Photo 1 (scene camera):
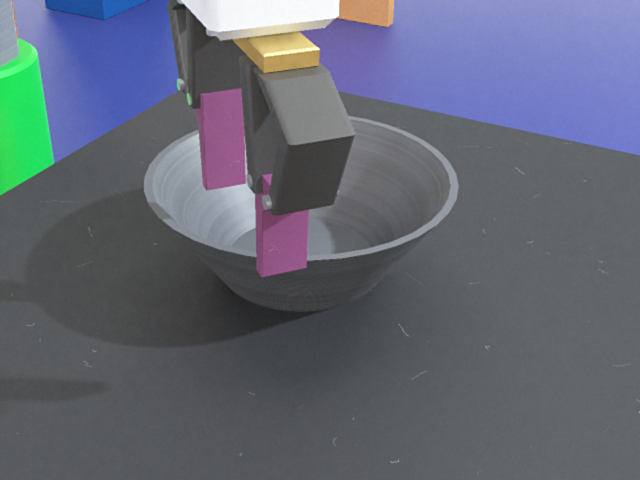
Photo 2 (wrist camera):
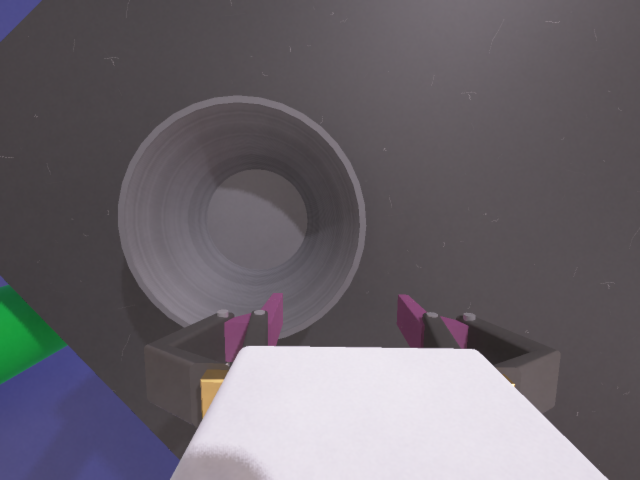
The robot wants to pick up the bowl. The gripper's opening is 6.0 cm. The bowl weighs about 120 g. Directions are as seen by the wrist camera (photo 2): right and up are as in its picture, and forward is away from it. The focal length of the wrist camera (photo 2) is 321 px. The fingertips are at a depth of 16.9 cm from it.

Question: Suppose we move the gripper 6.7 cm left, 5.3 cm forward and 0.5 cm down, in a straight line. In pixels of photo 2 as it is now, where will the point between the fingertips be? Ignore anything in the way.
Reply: (237, 300)

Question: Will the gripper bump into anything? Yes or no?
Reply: Yes
